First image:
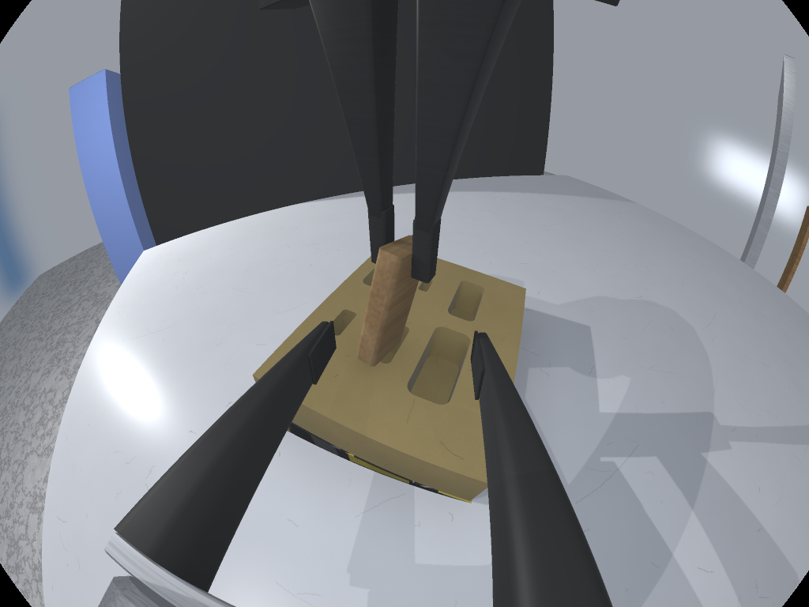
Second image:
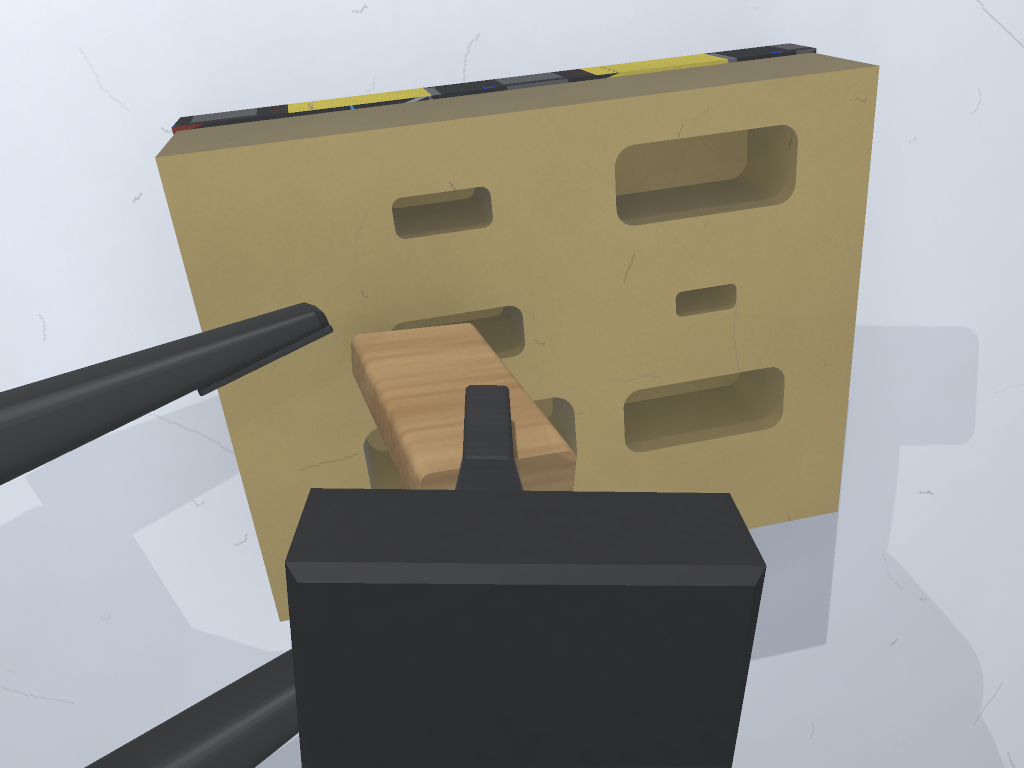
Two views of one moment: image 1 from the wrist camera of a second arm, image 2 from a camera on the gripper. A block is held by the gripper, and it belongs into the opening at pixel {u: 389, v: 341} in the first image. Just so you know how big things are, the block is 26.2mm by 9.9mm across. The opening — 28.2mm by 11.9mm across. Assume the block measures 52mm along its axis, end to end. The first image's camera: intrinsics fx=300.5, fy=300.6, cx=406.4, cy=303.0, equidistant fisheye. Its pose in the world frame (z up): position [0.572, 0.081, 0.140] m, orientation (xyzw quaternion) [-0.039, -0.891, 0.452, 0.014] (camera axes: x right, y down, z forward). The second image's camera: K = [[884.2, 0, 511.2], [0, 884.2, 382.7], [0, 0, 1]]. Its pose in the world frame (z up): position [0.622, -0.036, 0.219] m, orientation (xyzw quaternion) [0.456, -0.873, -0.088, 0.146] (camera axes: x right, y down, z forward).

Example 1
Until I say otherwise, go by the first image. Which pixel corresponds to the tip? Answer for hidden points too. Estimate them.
(379, 347)
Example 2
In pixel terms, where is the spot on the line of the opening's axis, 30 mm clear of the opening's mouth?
(396, 293)
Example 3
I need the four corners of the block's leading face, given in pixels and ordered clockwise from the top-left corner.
(354, 356), (385, 330), (401, 339), (373, 368)
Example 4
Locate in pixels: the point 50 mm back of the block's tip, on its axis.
(405, 249)
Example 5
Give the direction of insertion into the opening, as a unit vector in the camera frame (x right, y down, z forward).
[-0.13, 0.76, 0.63]
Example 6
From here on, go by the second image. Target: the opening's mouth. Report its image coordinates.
(459, 339)
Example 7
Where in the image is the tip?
(414, 350)
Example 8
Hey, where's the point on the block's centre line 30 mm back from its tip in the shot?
(458, 420)
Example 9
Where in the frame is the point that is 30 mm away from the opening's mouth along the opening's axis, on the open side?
(481, 402)
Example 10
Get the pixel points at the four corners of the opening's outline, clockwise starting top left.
(388, 324), (521, 303), (526, 354), (397, 375)
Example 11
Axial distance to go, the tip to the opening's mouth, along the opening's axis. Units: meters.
0.0041 m
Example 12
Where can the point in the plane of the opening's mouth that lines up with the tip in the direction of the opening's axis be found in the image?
(412, 342)
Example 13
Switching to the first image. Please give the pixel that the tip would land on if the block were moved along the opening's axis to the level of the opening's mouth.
(379, 353)
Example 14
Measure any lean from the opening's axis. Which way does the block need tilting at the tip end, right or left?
Right
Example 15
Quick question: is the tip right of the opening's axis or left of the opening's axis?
Left
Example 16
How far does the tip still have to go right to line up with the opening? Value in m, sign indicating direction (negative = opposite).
0.0044
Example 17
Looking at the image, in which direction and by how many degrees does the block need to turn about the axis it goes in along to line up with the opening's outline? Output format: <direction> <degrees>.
counterclockwise 7
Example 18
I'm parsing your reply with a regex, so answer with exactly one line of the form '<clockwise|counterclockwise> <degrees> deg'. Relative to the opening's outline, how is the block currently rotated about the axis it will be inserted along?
clockwise 7 deg
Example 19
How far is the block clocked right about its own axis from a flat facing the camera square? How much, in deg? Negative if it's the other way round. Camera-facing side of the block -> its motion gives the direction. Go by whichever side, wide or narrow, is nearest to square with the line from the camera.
-23
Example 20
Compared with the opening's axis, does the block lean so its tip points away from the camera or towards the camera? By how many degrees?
Towards, 7 degrees
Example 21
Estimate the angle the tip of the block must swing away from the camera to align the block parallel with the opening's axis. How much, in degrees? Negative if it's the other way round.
7
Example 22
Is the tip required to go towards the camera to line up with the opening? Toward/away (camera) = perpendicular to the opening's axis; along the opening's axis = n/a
No
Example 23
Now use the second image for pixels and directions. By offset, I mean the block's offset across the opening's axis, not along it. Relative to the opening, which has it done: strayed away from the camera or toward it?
toward
